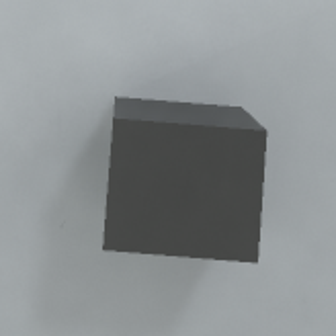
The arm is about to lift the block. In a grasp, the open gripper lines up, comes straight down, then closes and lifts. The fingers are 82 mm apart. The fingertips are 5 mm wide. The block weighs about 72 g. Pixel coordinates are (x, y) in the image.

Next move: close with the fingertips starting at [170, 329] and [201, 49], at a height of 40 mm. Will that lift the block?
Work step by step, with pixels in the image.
Way in: clear.
The fingers overlap it by 10 mm from their tips.
Width at the pads: 36 mm
Once gripped, the pads press on it head-on.
Weight: about 72 g
Center of mass: [179, 171], 1 mm horizontally from the middle of where it's gripped
The pads can hold that.
Answer: Yes.
